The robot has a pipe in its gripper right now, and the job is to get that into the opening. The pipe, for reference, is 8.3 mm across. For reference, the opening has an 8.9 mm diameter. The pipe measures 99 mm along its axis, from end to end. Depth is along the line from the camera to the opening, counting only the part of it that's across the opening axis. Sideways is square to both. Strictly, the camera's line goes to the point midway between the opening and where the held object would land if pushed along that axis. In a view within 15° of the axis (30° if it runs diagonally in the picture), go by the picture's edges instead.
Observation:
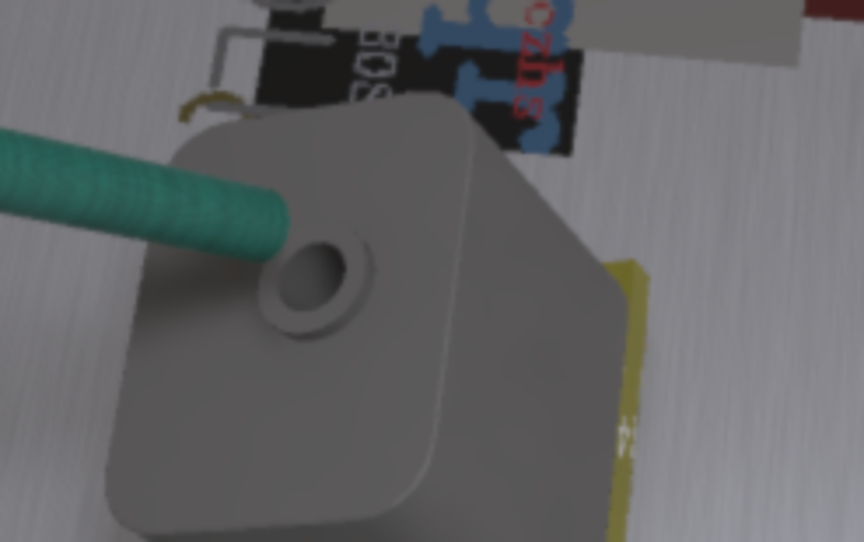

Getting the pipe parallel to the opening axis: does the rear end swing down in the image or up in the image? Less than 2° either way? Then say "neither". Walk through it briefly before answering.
Tip at [261, 225]
30 mm back along its center line: [54, 181]
If it were straight, that would be at [106, 86]
The difference has a component of 106.1 px down in the image
At about 10.02 px/mm, that's 106.1 / 10.02 = 10.6 mm
Its rear end leans asin(10.6 / 30) = 21° that way, so its tip points up in the image
So: Up
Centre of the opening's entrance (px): [311, 276]
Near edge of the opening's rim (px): [333, 296]
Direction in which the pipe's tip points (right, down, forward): [0.59, 0.06, 0.81]
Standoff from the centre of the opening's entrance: 11.3 mm
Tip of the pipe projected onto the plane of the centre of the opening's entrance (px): [313, 271]
